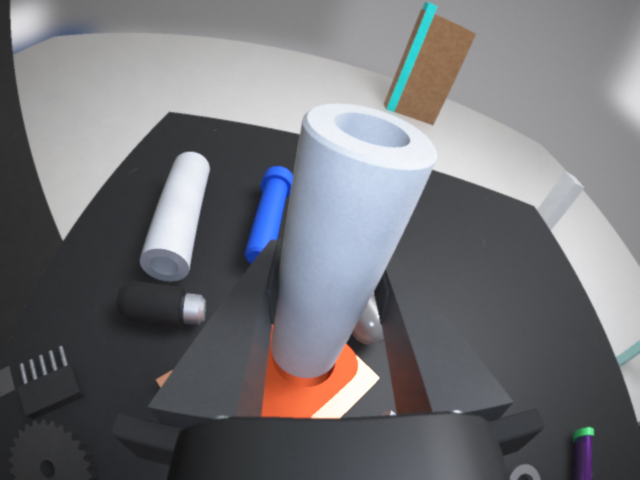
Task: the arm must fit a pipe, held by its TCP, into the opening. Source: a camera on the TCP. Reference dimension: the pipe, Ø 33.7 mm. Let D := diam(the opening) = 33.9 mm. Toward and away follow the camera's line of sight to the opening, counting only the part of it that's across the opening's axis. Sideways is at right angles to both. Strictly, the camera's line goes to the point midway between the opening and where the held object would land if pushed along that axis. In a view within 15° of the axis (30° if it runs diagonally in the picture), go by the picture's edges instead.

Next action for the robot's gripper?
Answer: Tilt the pipe's top 4° to the right, pivoting on its tip. Shift the pipe 2.1 mm to the right. Then slide it straight in.
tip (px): [305, 346]
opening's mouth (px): [304, 356]
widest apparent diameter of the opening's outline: 65 px
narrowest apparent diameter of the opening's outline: 57 px
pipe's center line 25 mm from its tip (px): [313, 321]
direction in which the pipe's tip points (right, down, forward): [-0.19, 0.71, 0.68]
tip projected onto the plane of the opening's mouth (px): [301, 354]
